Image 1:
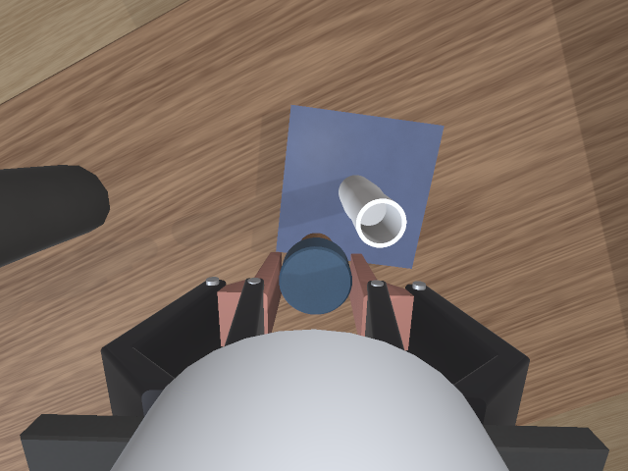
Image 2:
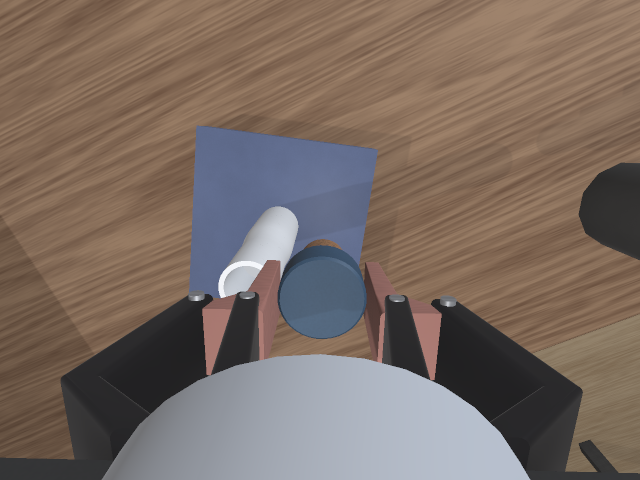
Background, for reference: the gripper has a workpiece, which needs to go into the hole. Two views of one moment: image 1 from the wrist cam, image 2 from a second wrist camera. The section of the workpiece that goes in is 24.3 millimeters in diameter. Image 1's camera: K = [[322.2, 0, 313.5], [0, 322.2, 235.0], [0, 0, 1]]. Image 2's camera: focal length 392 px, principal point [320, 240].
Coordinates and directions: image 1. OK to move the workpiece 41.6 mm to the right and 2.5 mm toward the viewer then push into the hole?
Yes. It's already straight, so go ahead.
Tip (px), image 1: [316, 250]
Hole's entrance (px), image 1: [381, 223]
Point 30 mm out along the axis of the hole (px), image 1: [392, 237]
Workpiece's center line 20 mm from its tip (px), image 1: [316, 262]
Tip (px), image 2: [322, 261]
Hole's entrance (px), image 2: [247, 288]
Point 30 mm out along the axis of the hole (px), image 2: [234, 314]
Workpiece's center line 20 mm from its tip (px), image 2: [322, 275]
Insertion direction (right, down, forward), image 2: [0.01, -0.27, 0.96]
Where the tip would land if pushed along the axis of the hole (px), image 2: [322, 259]
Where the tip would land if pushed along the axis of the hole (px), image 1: [316, 249]

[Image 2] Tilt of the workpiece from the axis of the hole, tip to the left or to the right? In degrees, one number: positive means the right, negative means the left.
0

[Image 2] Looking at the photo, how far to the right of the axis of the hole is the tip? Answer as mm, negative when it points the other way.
32.4
